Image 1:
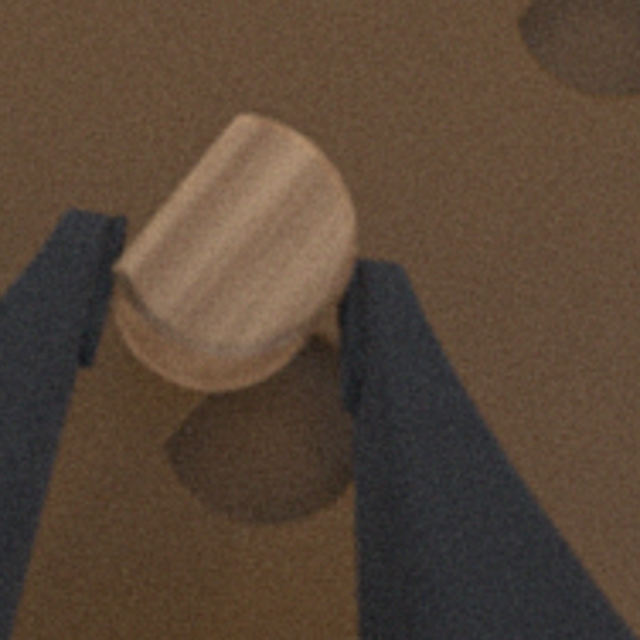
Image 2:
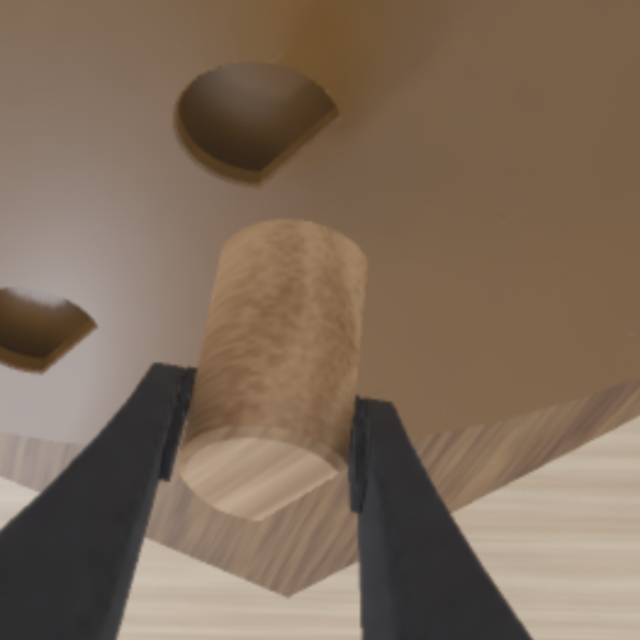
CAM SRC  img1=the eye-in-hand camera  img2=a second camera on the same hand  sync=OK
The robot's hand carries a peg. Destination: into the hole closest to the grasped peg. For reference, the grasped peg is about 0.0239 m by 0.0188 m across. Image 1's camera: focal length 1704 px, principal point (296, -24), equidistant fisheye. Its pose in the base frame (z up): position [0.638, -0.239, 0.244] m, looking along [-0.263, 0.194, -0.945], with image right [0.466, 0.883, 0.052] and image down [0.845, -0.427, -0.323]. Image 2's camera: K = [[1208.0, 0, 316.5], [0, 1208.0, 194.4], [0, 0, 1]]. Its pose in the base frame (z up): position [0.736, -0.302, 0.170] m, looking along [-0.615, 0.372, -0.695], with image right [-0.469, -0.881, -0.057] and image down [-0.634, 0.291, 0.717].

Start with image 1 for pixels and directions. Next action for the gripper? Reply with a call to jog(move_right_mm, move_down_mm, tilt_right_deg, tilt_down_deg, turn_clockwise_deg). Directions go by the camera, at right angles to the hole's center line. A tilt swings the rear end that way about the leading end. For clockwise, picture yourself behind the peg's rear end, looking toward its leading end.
jog(6.9, 14.3, -2, 0, 2)
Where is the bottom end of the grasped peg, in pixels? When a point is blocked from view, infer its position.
(213, 290)
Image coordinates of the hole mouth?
(267, 421)
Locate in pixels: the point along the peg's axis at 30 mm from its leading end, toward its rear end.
(227, 247)
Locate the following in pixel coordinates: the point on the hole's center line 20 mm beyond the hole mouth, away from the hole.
(273, 409)
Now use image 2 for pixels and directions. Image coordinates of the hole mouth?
(258, 128)
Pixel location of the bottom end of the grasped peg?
(295, 265)
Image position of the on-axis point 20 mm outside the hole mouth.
(245, 220)
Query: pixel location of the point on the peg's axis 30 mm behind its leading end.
(272, 426)
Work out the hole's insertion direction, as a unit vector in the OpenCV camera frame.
[0.06, -0.72, 0.70]
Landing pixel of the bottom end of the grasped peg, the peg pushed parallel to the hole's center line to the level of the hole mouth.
(302, 192)
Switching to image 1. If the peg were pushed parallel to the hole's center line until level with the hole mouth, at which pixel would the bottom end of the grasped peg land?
(213, 308)
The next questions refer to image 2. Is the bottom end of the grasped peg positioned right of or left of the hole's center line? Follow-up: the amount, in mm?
right, 8 mm
